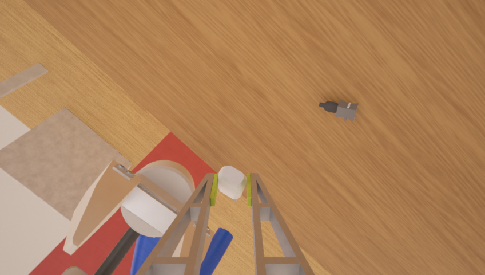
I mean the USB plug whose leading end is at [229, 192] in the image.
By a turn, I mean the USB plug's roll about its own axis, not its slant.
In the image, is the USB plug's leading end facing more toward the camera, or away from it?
away

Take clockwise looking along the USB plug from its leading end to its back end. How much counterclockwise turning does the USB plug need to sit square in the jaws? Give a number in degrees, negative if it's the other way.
-31

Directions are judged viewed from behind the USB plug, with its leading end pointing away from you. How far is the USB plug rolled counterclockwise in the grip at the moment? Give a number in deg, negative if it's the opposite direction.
-31
